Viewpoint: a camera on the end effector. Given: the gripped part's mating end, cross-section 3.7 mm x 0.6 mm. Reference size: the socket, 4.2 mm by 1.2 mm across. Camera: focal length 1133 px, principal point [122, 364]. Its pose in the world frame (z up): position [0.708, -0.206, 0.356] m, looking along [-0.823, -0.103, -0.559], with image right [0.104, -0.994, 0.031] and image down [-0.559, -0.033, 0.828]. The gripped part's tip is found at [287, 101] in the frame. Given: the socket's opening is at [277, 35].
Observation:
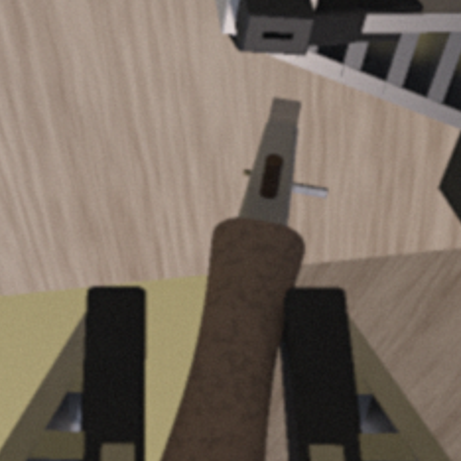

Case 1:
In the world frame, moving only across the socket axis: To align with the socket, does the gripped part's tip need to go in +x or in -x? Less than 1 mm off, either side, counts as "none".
+x
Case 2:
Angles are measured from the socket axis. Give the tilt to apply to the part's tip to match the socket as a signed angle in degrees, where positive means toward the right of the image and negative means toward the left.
-15°
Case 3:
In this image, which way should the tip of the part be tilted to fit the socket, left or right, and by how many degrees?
Left, 15 degrees
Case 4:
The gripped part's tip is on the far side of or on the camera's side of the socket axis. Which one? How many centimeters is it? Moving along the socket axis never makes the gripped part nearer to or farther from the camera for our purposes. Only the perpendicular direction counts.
Far side, 0.17 cm
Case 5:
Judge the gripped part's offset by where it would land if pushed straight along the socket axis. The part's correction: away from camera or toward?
Toward the camera.
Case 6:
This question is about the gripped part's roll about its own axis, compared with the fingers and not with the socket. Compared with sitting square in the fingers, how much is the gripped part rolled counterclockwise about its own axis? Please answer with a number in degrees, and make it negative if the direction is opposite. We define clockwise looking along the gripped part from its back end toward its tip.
-3
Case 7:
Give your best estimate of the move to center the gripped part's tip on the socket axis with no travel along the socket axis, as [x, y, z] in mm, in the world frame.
[1.9, 0.0, -0.2]
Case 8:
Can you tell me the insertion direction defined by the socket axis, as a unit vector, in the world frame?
[-0.12, 0.00, -0.99]
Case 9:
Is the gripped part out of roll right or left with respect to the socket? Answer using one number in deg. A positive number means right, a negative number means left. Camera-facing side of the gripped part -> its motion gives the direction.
-3
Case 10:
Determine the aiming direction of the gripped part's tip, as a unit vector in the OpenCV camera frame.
[0.21, -0.76, 0.61]
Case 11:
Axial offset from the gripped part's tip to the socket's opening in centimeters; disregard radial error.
1.16 cm
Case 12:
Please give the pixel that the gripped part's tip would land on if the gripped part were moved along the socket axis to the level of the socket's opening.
[274, 48]
